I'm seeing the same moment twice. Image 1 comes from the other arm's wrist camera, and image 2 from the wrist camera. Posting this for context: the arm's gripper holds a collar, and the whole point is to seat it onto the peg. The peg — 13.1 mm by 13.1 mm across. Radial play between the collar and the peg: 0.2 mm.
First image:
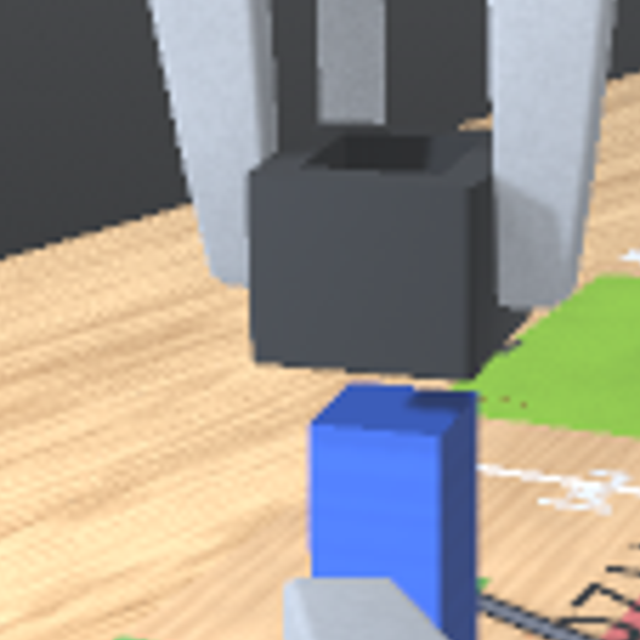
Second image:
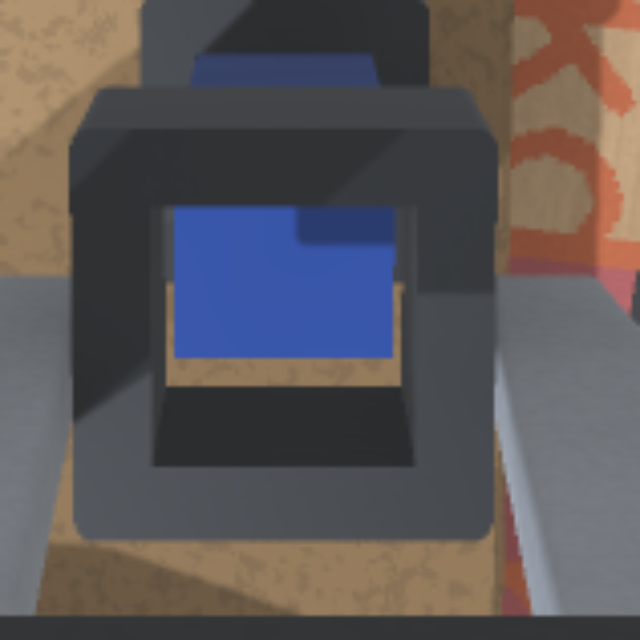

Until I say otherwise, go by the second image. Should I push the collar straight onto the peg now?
Yes. It's lined up and straight, so guide it straight on.
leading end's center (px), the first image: (393, 339)
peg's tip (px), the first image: (394, 407)
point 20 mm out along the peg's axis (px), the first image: (393, 207)
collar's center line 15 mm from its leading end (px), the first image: (392, 187)
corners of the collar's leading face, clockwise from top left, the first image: (247, 365), (322, 298), (534, 314), (472, 384)
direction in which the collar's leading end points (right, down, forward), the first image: [0.06, 0.93, 0.37]
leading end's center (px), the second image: (283, 272)
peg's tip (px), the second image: (284, 250)
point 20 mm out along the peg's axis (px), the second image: (284, 317)
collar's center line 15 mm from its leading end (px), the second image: (283, 324)
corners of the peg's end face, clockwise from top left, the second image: (173, 142), (395, 143), (392, 358), (174, 357)
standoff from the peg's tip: 7.0 mm
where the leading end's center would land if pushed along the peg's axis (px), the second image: (283, 250)
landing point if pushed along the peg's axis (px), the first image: (394, 407)
